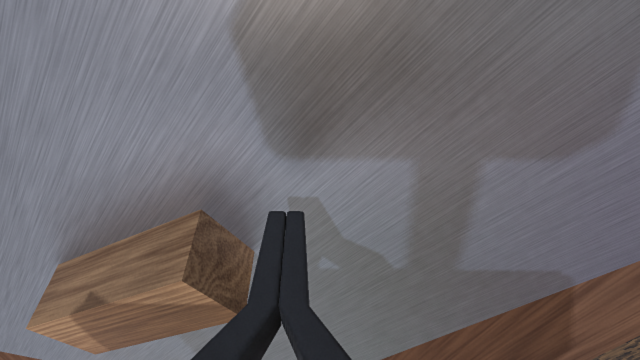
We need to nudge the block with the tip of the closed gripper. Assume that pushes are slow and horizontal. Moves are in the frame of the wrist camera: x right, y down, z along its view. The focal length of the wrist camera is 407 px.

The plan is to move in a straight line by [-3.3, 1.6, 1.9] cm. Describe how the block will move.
It slides along with almost no turn.

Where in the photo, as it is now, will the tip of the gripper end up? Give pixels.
[180, 274]

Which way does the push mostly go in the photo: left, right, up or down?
left

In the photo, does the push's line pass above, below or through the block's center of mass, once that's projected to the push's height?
Through it

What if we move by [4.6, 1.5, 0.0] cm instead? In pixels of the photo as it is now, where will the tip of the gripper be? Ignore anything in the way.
[473, 288]

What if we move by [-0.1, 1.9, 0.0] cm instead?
[284, 304]
